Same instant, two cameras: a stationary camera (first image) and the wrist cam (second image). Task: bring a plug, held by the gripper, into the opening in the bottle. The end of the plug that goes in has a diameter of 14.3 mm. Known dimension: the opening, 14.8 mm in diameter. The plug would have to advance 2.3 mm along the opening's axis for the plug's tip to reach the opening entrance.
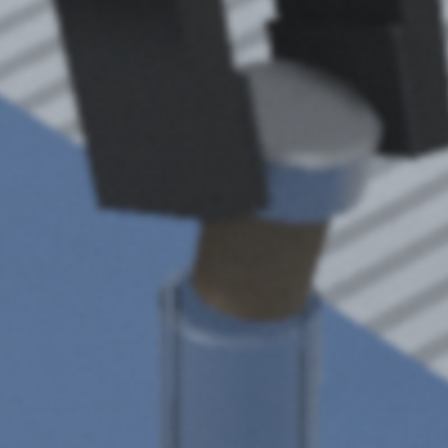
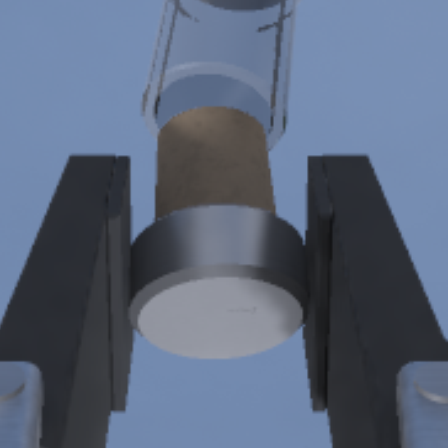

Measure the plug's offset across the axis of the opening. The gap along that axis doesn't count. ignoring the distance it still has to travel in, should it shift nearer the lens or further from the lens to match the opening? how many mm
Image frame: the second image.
nearer the lens, 1.6 mm
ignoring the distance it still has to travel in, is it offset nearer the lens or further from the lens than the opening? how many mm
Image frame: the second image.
further from the lens, 1.6 mm
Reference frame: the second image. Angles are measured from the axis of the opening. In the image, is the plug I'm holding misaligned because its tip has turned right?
No
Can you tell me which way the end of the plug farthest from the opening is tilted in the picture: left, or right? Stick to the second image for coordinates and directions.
Right
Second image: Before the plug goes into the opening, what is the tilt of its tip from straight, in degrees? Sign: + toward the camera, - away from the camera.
+5°
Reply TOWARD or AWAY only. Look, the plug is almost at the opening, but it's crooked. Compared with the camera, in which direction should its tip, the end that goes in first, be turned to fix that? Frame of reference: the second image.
AWAY
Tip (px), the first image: (249, 287)
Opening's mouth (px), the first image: (239, 297)
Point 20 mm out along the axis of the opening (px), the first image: (241, 148)
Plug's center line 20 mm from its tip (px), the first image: (284, 140)
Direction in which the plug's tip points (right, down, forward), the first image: [-0.19, 0.82, 0.54]
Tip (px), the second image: (211, 140)
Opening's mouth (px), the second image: (213, 117)
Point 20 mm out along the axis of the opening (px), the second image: (193, 246)
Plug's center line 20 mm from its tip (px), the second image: (218, 284)
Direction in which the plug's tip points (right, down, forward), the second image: [-0.04, -0.75, 0.67]
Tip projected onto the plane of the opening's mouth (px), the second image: (213, 126)
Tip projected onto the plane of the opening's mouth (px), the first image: (249, 303)
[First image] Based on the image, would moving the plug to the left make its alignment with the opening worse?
No
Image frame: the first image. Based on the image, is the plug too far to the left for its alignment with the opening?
No
